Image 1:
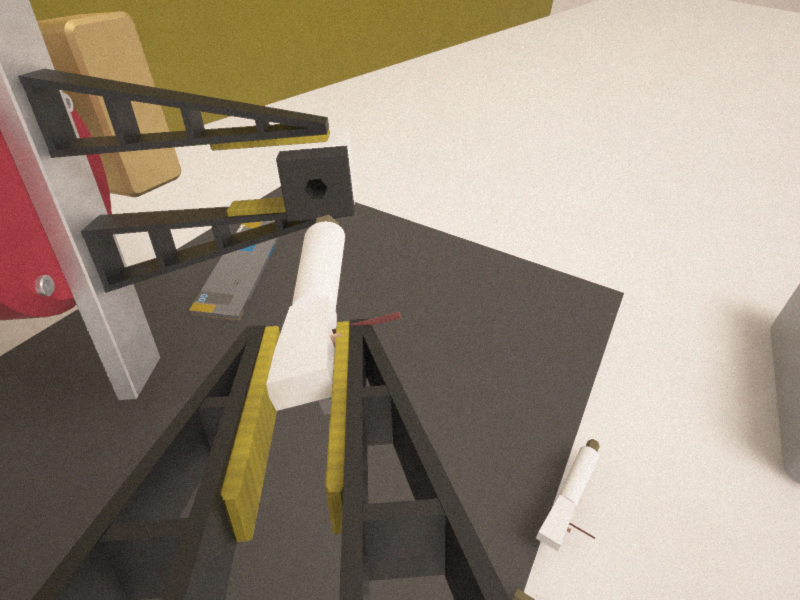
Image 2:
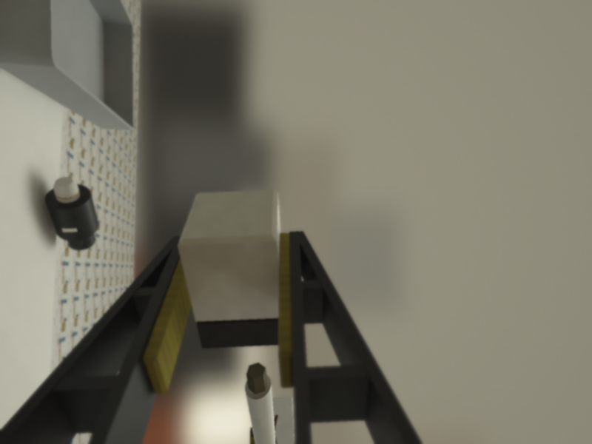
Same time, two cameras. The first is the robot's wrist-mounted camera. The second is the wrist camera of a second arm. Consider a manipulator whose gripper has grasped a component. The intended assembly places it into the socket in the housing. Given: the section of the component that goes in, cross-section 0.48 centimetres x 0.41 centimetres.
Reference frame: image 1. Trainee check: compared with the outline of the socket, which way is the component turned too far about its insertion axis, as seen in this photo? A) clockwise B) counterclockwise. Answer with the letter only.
B
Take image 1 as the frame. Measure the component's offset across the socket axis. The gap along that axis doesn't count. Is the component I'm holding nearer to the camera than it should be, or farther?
It's nearer than it should be.
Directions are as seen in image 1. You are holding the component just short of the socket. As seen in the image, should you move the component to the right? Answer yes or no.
No
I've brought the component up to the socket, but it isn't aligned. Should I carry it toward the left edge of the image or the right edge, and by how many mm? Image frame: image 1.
The left edge, 3 mm
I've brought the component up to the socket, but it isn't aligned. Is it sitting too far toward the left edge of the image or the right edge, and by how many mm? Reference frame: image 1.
The right edge, 3 mm
